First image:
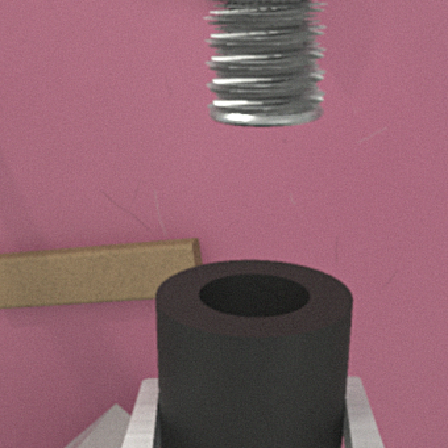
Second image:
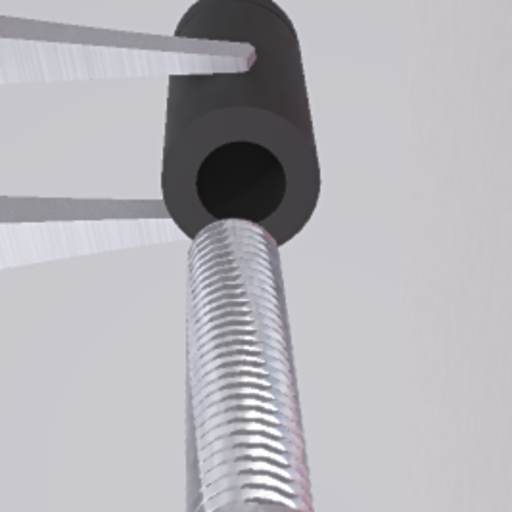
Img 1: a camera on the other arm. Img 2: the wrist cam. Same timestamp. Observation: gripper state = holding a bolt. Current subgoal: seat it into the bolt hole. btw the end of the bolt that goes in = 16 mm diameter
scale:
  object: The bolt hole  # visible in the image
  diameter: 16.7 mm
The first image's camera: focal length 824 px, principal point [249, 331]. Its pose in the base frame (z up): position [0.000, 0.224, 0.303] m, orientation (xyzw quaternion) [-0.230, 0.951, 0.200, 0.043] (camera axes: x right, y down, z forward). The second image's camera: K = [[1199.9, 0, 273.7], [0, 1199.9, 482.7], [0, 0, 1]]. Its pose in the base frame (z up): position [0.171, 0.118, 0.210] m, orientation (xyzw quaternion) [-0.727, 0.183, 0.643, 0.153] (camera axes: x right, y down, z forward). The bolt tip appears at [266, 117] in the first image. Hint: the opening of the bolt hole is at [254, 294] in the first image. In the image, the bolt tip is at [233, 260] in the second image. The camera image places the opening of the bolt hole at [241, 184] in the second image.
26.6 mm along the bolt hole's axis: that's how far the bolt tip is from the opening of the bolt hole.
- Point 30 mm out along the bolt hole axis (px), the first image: [258, 88]
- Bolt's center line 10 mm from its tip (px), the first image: [265, 38]
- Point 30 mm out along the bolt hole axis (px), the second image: [244, 262]
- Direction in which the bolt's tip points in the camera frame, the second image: [-0.06, -0.60, 0.80]
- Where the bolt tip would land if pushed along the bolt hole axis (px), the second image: [231, 190]
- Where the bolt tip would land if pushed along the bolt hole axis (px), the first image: [261, 299]
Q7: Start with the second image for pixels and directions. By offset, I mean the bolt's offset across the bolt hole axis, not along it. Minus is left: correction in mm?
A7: 2 mm
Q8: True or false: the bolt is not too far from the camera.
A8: False
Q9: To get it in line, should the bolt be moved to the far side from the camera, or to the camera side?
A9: To the camera side, 1 mm.
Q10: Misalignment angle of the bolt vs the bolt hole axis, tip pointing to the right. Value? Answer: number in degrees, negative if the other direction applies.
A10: -1
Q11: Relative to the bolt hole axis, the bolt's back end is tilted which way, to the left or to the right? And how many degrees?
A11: Right, 1°
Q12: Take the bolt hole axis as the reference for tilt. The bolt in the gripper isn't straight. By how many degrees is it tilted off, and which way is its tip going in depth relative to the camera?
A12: 2°, tip away from the camera
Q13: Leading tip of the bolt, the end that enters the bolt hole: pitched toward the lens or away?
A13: Away
